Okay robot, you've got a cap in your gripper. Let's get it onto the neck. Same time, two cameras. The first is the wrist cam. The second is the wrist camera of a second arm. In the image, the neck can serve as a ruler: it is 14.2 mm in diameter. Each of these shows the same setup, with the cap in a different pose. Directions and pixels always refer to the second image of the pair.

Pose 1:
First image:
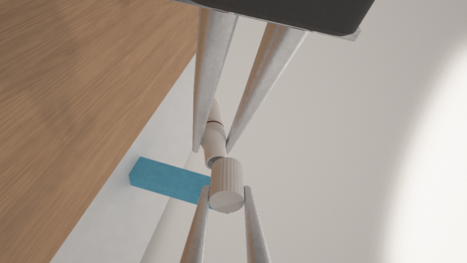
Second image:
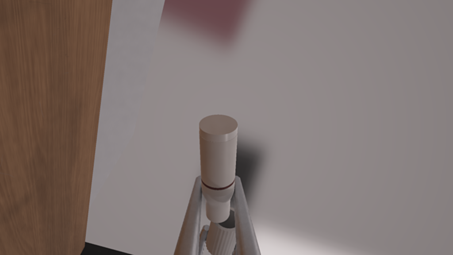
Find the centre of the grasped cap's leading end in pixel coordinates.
(227, 218)
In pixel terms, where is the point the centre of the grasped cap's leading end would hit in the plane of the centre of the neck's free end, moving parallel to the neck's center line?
(227, 213)
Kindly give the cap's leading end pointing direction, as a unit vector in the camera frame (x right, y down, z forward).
[0.20, -0.85, -0.48]

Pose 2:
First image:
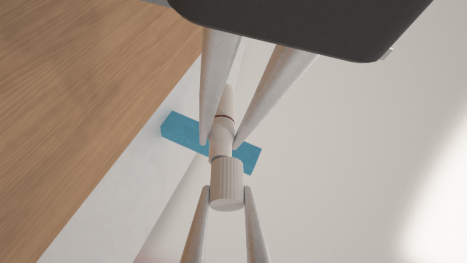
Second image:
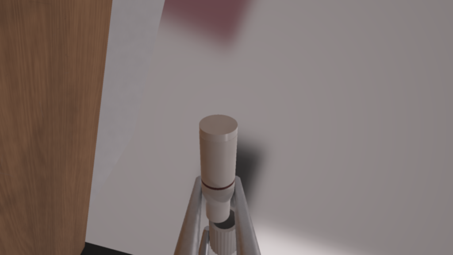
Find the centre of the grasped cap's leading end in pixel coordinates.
(224, 218)
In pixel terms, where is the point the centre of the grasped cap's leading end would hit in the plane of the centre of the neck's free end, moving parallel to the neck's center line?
(224, 215)
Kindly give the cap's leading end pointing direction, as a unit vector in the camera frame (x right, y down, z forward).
[0.01, -0.82, -0.57]

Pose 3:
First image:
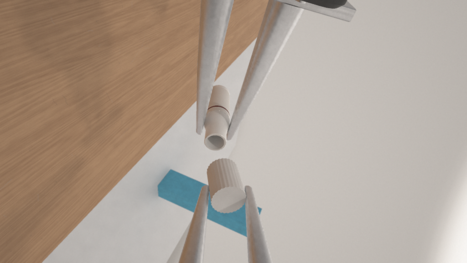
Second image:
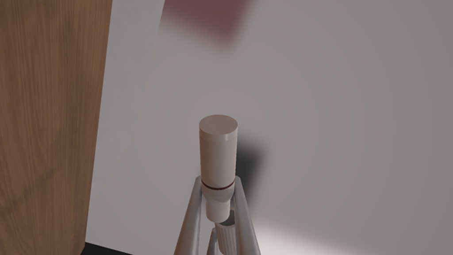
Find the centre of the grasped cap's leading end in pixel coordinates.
(228, 217)
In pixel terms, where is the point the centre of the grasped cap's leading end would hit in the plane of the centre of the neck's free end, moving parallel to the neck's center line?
(228, 201)
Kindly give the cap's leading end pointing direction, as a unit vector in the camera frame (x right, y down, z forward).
[-0.12, -0.91, -0.40]

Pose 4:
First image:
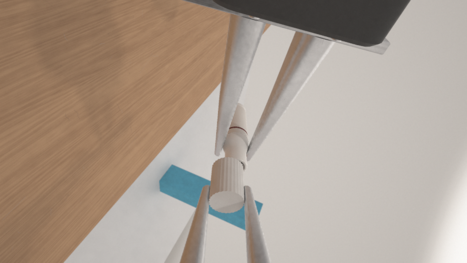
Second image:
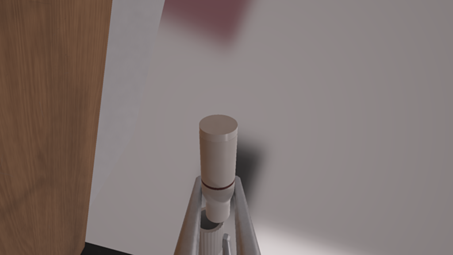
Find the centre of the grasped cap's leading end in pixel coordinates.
(208, 219)
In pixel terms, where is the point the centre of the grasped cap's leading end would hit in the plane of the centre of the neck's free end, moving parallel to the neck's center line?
(208, 215)
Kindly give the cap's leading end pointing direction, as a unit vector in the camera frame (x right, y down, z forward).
[0.04, -0.85, -0.53]

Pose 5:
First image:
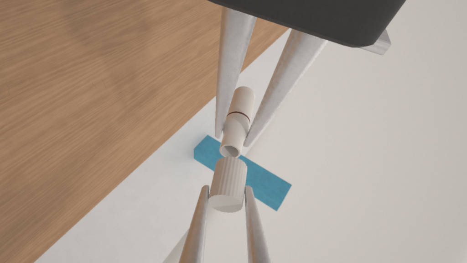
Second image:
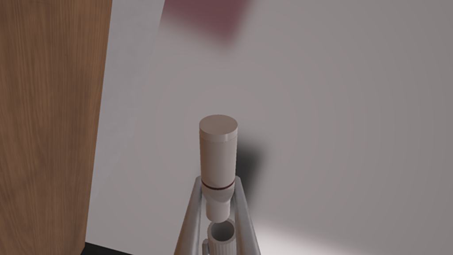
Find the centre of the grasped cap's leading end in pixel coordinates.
(222, 230)
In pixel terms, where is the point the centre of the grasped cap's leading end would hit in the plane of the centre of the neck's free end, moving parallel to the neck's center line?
(222, 216)
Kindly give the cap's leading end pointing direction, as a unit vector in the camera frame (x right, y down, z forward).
[-0.03, -0.83, -0.56]
